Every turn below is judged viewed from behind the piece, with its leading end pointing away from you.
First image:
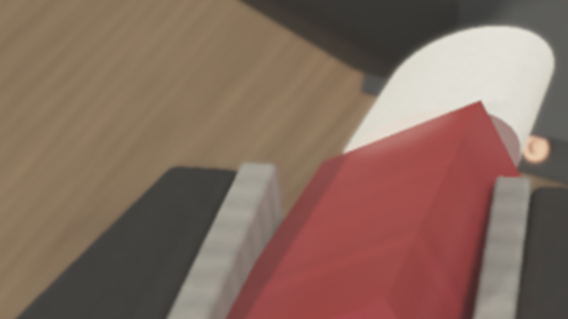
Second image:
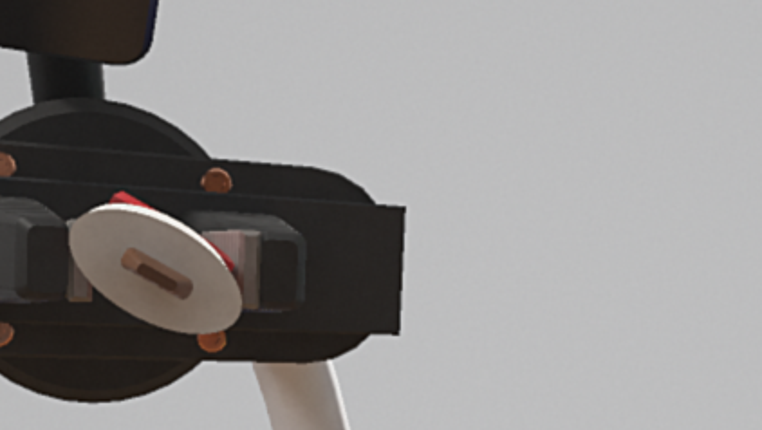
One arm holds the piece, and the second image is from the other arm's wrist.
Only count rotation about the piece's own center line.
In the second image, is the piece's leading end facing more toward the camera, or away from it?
Toward
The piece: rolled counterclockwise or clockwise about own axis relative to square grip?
Counterclockwise
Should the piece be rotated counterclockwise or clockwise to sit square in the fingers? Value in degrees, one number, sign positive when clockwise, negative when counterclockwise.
+27
